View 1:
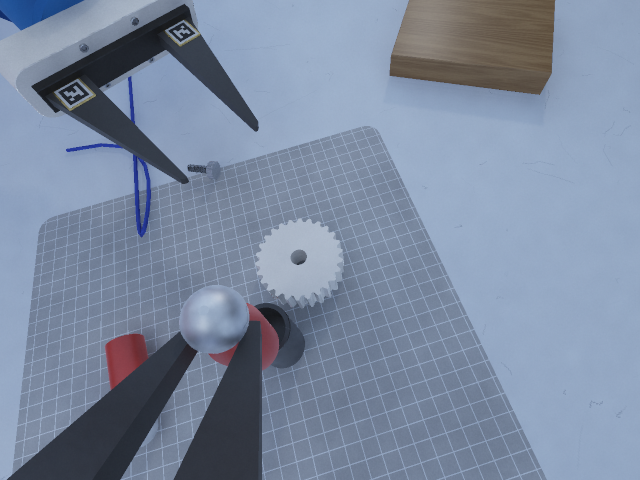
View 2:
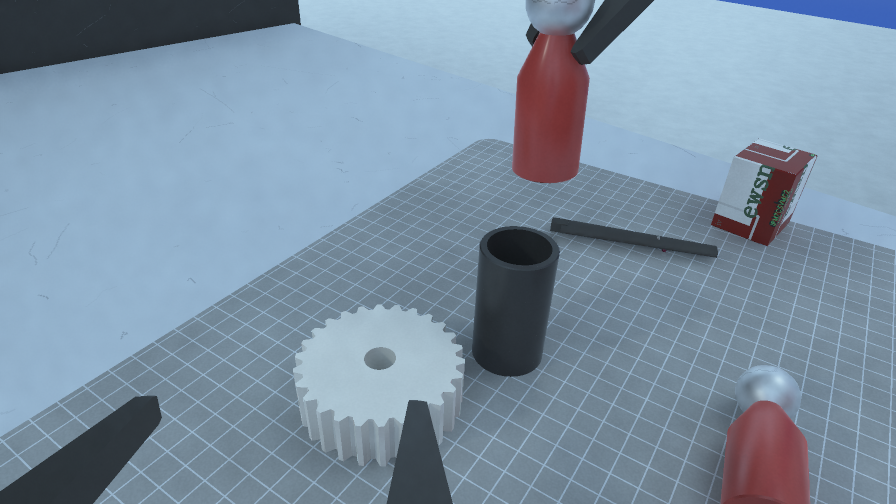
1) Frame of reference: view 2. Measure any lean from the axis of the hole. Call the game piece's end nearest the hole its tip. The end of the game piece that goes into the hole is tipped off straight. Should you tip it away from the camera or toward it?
away

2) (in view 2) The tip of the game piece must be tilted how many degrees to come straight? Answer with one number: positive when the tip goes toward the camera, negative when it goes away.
-2.5°

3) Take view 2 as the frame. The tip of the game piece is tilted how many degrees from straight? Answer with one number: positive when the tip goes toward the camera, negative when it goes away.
+2.5°

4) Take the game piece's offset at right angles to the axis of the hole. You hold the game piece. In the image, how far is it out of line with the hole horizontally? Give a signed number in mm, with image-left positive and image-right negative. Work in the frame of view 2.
-5.1 mm

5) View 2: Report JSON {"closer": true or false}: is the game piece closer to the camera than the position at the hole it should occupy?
{"closer": false}

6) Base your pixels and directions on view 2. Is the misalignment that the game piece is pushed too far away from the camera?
Yes

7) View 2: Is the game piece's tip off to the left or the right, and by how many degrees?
The right, 2.5°

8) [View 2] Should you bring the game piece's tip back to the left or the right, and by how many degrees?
The left, 2.5°
